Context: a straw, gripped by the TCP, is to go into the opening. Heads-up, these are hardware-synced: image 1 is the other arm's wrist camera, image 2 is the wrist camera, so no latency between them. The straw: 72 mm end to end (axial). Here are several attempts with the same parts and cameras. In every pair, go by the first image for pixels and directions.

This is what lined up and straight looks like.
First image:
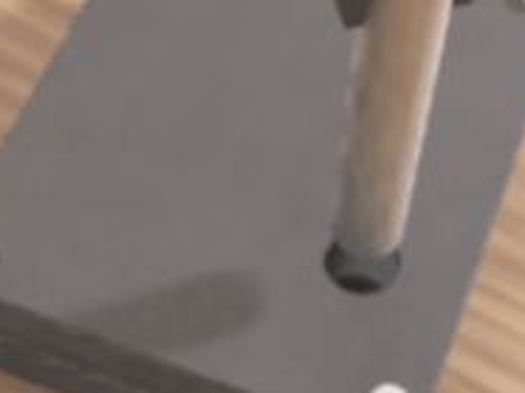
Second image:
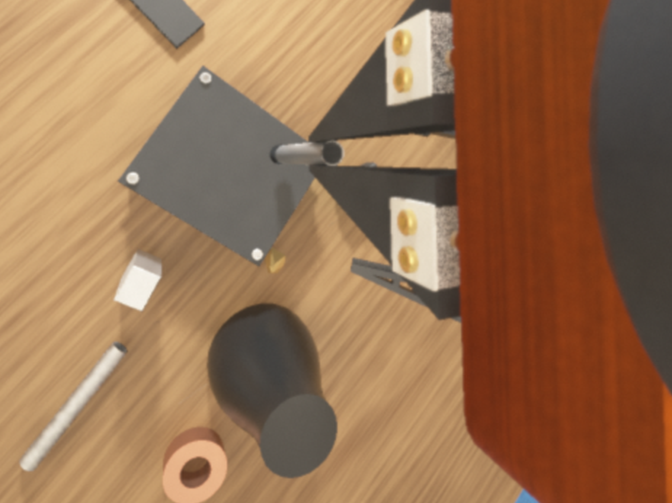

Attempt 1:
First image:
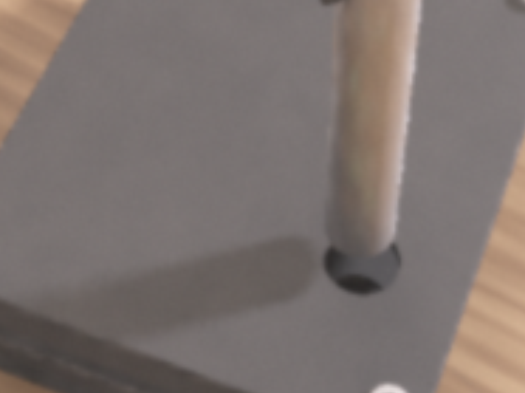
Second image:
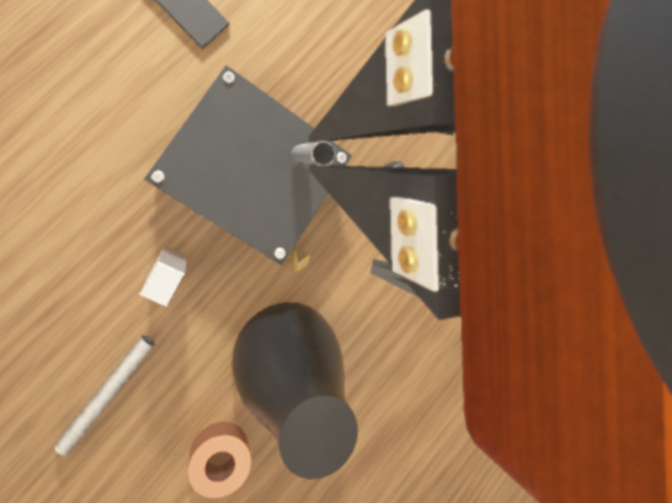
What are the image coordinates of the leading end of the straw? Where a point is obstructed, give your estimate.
(360,228)

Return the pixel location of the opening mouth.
(361,260)

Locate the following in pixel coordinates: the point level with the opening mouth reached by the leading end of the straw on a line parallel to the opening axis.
(357,246)

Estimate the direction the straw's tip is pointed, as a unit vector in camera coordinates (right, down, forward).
[0.03, 0.59, 0.81]

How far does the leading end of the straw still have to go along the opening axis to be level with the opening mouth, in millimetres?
5.6 mm
